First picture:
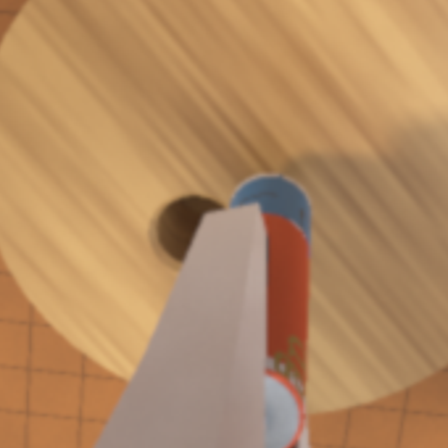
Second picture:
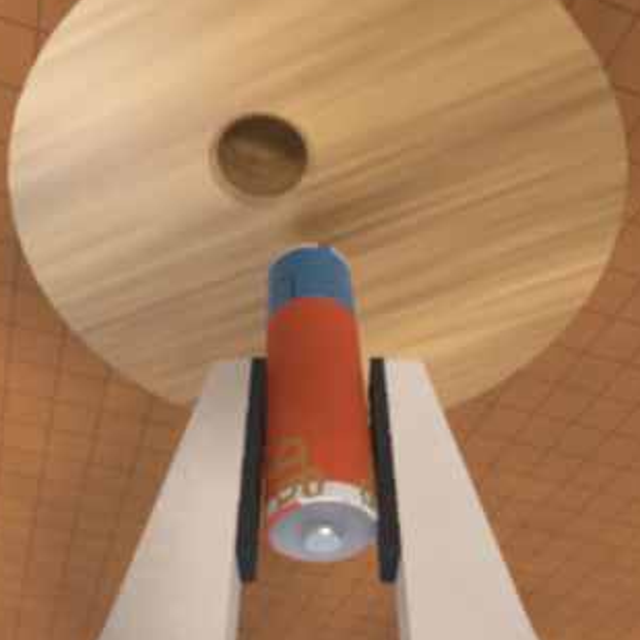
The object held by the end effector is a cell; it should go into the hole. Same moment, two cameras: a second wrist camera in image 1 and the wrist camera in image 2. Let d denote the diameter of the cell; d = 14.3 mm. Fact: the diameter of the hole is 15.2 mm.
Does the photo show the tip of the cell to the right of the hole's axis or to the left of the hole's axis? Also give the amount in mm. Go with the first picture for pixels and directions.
12.6 mm right
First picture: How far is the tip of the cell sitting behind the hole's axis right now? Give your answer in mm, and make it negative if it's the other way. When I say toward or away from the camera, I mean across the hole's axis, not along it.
-13.4
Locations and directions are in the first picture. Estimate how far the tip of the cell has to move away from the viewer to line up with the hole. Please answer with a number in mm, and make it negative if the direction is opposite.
+13.4
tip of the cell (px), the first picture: (270, 209)
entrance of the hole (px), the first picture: (195, 235)
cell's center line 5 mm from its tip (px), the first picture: (268, 224)
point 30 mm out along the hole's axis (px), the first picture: (170, 344)
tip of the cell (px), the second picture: (309, 275)
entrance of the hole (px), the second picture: (262, 162)
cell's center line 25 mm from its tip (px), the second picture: (314, 382)
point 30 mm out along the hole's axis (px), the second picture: (249, 275)
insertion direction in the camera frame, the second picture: [0.00, -0.68, 0.74]
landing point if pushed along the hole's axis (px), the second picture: (309, 244)
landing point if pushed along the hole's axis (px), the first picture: (273, 182)
